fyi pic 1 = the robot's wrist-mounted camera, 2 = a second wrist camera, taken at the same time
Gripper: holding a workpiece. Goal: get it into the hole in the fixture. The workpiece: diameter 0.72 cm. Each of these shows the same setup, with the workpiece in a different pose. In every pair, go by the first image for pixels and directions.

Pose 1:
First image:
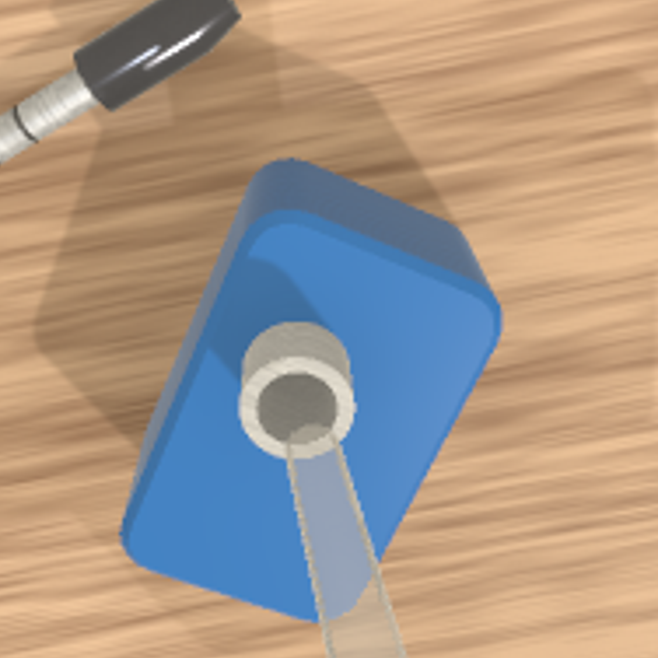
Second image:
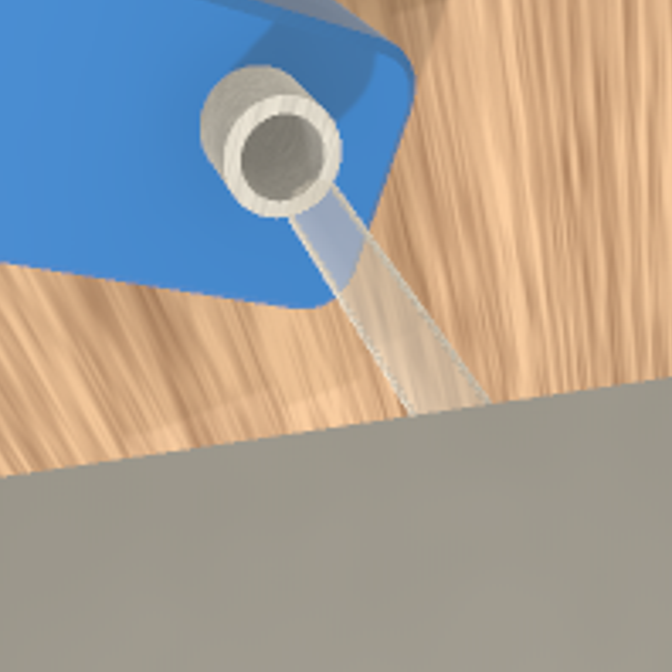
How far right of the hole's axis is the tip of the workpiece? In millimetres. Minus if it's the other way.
+1.9
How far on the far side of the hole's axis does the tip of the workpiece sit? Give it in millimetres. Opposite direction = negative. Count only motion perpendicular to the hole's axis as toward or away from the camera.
-0.2
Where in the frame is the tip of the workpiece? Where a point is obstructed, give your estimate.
(312, 449)
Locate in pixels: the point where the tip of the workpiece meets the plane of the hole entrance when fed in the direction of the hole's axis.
(310, 407)

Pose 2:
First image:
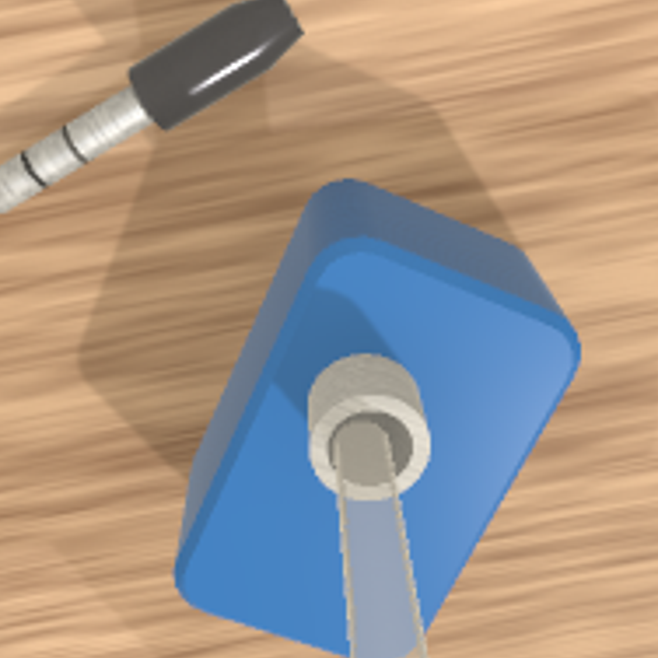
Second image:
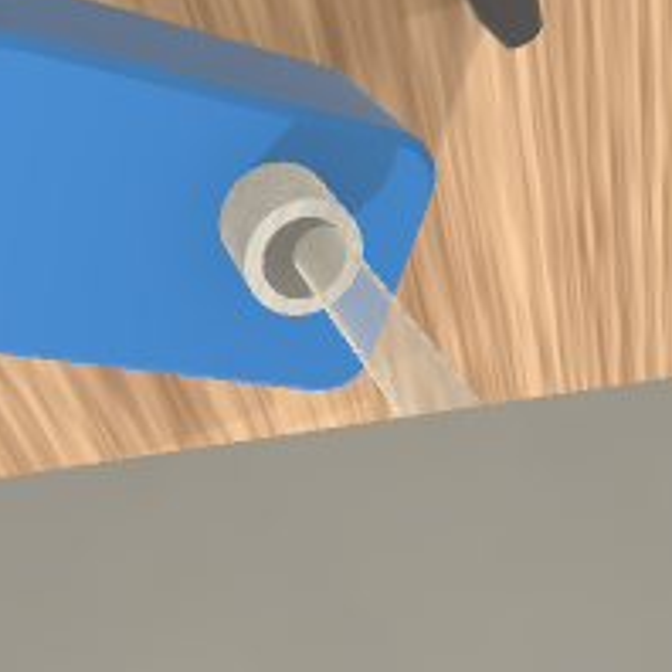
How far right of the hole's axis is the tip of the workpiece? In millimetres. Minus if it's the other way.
-1.1
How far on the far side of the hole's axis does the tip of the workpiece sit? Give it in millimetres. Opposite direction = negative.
-1.8
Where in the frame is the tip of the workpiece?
(361, 445)
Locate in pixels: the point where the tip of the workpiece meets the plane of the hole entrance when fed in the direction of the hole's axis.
(360, 438)

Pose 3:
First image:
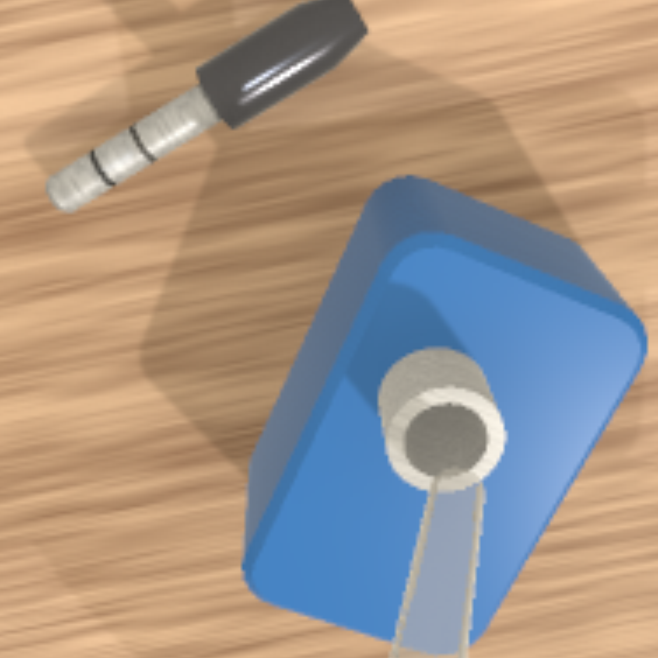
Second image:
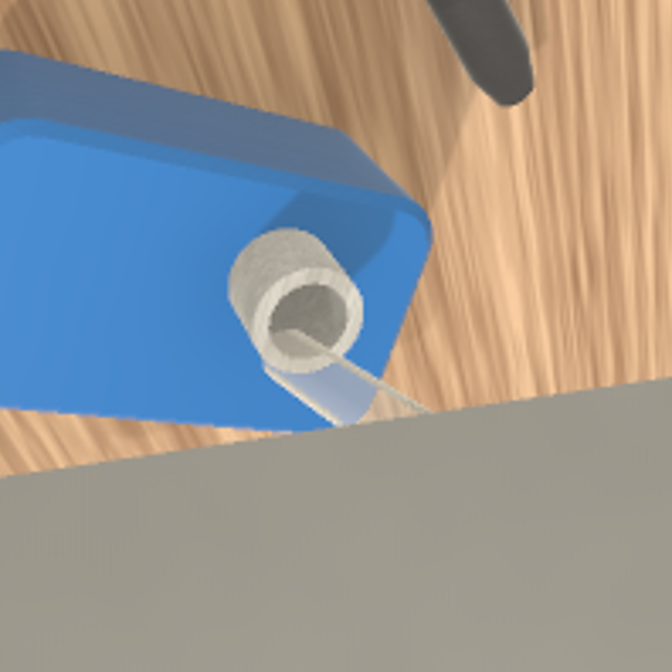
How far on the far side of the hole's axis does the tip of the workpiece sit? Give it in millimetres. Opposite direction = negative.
+4.9
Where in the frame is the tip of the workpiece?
(457, 493)
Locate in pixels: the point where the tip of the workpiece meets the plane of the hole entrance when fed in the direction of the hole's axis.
(451, 472)

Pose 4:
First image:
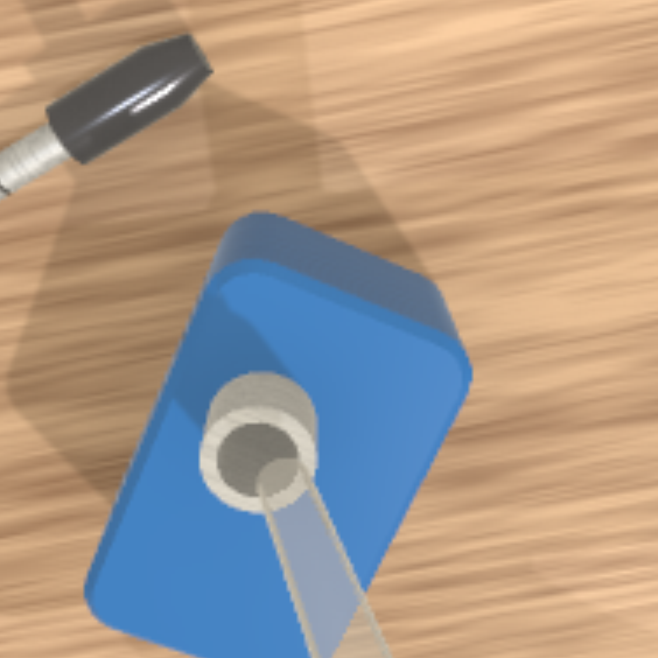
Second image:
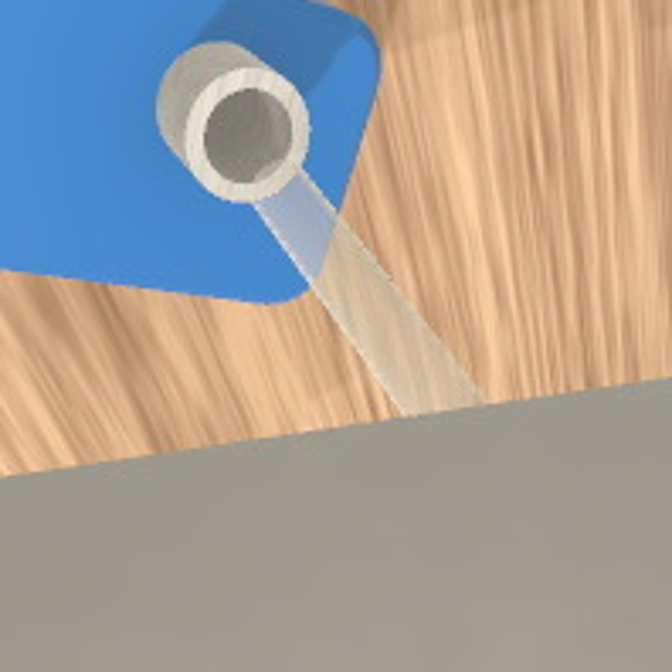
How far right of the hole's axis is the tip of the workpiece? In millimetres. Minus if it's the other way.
+3.7
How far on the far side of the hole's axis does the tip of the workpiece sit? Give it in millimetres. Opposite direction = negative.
-0.8
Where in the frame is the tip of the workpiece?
(284, 483)
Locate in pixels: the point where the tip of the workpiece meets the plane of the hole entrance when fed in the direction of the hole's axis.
(285, 457)

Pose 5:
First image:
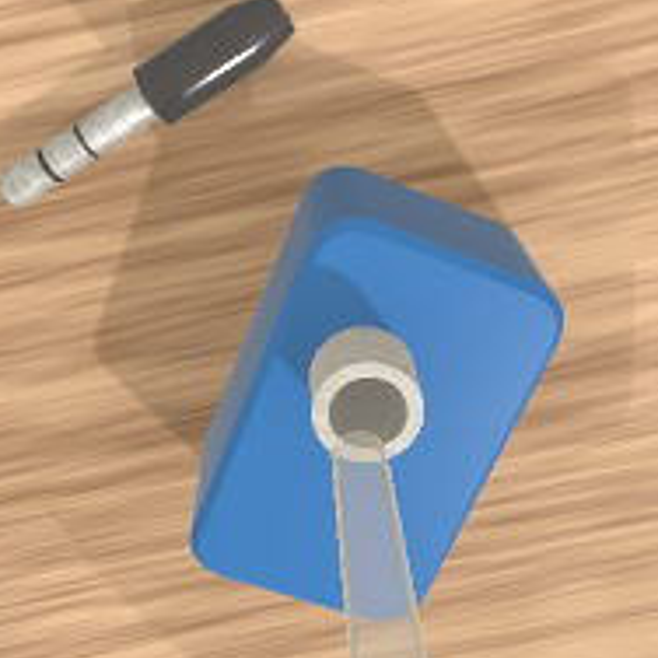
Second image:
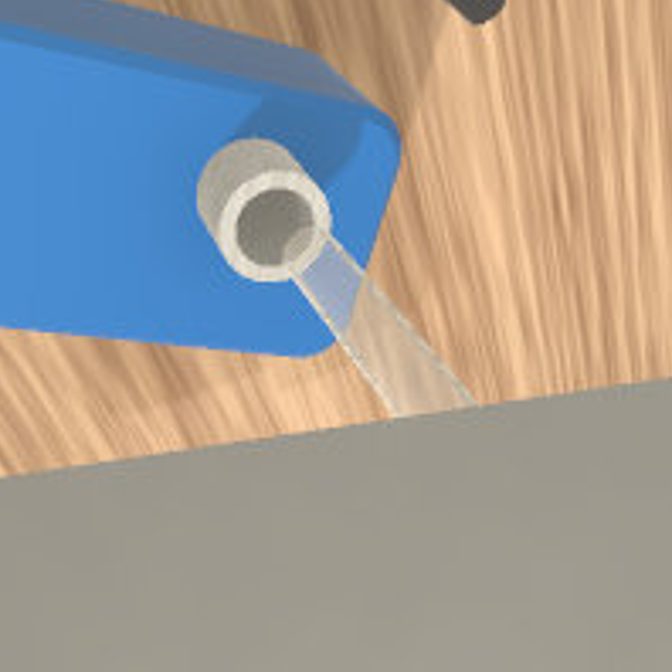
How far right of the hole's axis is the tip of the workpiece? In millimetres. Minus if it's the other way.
-2.0
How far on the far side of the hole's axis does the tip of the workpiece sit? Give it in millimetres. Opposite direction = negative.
-1.1
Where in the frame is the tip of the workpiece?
(359, 455)
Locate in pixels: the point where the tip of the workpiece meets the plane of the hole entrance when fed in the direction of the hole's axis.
(353, 408)

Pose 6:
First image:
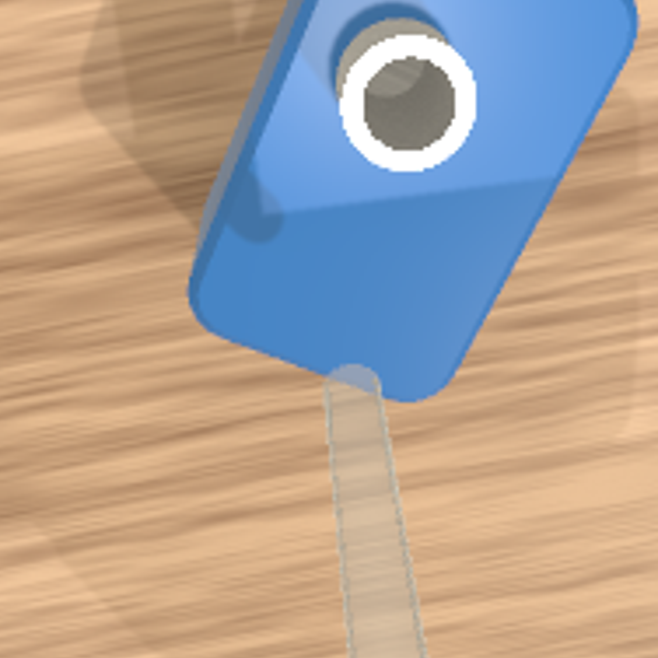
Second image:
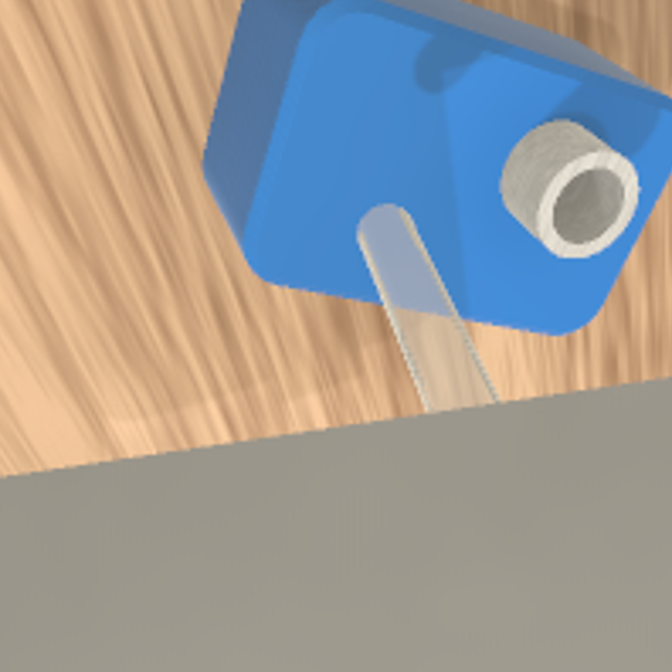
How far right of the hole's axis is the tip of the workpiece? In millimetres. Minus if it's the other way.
-14.8
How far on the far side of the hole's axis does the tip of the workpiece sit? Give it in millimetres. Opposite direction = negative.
+31.0
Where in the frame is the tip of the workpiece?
(351, 388)
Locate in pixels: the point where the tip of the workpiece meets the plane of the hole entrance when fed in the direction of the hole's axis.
(347, 359)
